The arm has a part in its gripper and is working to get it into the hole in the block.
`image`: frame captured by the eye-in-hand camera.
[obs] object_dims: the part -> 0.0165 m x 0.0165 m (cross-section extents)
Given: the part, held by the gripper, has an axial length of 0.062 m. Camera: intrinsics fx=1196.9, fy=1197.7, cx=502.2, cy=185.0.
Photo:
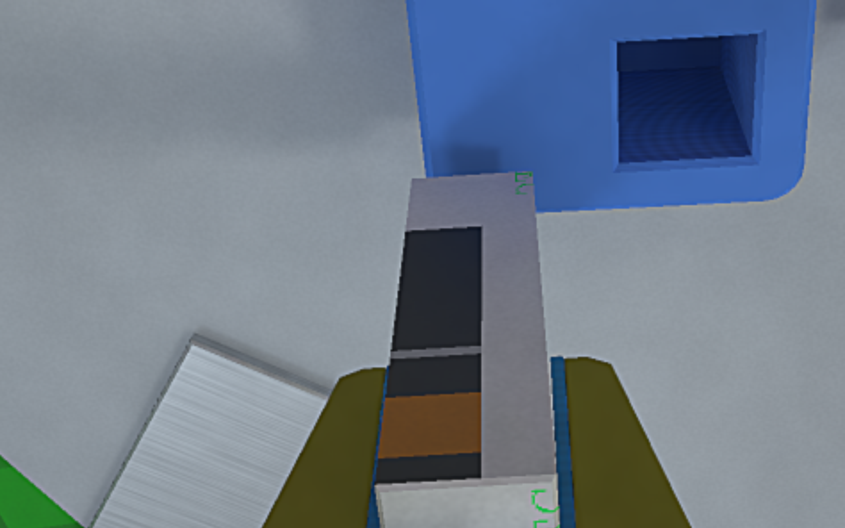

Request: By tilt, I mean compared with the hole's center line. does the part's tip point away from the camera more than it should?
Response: yes
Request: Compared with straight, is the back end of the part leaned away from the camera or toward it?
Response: Toward the camera
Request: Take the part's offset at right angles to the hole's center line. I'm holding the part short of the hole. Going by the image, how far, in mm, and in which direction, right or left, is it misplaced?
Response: 30.7 mm, left
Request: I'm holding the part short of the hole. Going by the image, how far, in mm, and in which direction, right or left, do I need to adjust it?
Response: 30.7 mm, right
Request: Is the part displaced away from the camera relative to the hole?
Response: Yes
